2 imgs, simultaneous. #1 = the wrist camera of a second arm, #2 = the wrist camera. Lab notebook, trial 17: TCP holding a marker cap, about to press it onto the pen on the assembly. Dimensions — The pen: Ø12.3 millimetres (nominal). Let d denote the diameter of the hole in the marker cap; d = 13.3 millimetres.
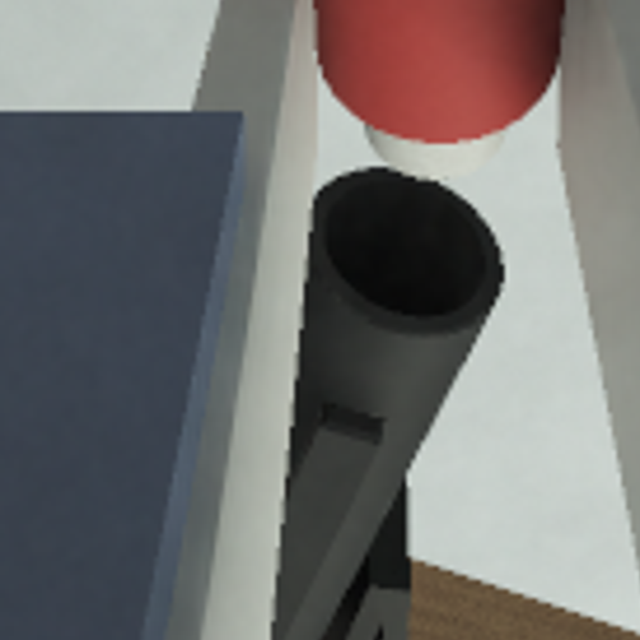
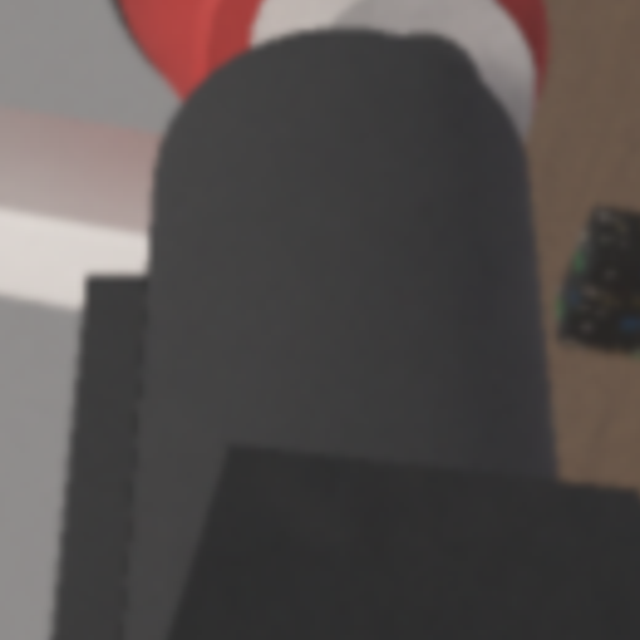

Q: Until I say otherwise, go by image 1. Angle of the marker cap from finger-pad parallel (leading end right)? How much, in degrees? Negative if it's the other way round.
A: 0

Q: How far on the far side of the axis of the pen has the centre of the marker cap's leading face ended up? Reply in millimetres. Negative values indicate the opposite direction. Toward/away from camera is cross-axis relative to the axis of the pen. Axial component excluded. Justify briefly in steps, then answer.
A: Image 1: leading end at (405, 246), pen at (434, 162)
Image 2: leading end at (341, 191), pen at (450, 128)
Let g be the gap along the axis, d the offset away from image 1's camera, and s the offset to the right in image 1
s ≈ -2.2 mm
In image 1 it looks 6.5 mm out along the axis: 0.54 g - 0.84 d - 0.01 s = 6.5
In image 2 it looks -1.5 mm out along the axis: 0.33 g + 0.71 d - 0.62 s = -1.5
Solving: g = 3.3 mm, d = -5.6 mm
Answer: -5.6

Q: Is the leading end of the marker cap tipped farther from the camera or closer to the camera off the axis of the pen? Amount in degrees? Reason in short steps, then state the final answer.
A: Leading end at (405, 246)
30 mm back along its center line: (306, 461)
If it were straight, that would be at (404, 416)
The difference has a component of 55.8 px closer to the camera
At about 10.78 px/mm, that's 55.8 / 10.78 = 5.2 mm
Its rear end leans asin(5.2 / 30) = 10° that way, so its leading end points farther from the camera
Answer: Farther, 10°

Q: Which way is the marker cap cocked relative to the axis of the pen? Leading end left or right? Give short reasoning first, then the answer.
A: Leading end at (405, 246)
30 mm back along its center line: (306, 461)
If it were straight, that would be at (404, 416)
The difference has a component of 95.1 px left
At about 11.22 px/mm, that's 95.1 / 11.22 = 8.5 mm
Its rear end leans asin(8.5 / 30) = 16° that way, so its leading end points right
Answer: Right
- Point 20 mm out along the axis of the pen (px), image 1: (430, 288)
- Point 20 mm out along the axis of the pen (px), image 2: (569, 244)
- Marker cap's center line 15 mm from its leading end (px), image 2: (343, 378)
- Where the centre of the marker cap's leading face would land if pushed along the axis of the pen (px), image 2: (325, 172)
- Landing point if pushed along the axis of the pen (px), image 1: (405, 223)

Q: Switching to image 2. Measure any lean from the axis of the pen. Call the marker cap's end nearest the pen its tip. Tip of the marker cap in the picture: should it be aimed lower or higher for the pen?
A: lower

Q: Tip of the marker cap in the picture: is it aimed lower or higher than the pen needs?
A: higher
